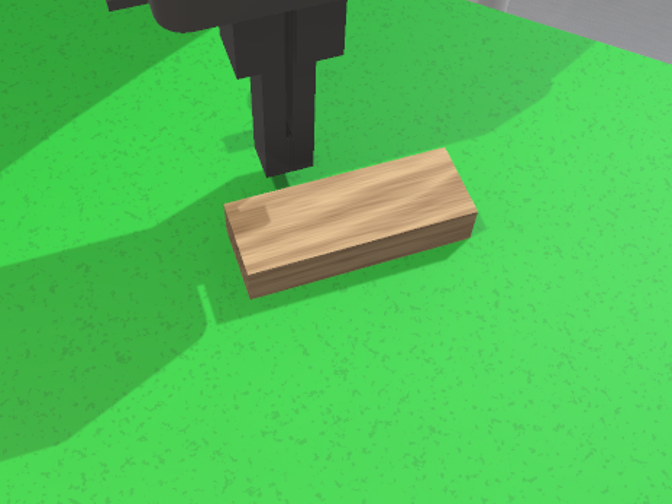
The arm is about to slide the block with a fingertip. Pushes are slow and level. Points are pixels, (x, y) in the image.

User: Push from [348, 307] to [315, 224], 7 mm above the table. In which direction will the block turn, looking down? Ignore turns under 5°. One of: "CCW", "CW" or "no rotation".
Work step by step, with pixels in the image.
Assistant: In the image, it goes mostly up.
The center of mass is at [349, 221]. Projected to the push's height, it's at [349, 226].
The push's line passes left of the center of mass.
Pushing up, left of the center of mass, turns it clockwise.
Answer: CW
